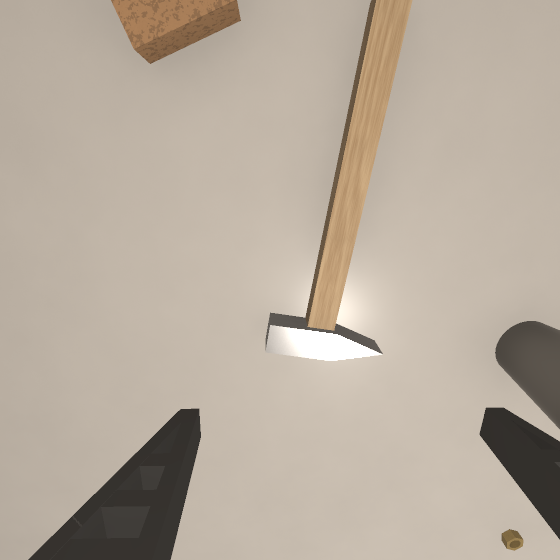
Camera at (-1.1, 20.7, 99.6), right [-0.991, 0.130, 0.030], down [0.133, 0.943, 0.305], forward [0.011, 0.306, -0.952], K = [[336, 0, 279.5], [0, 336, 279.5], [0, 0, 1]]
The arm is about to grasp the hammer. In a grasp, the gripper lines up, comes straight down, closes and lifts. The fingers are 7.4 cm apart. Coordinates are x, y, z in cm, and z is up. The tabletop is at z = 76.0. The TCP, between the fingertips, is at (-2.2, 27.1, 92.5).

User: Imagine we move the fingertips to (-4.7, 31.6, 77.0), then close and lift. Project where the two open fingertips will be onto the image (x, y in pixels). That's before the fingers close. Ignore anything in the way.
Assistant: (286, 318) and (386, 319)

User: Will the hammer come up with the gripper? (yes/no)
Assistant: no
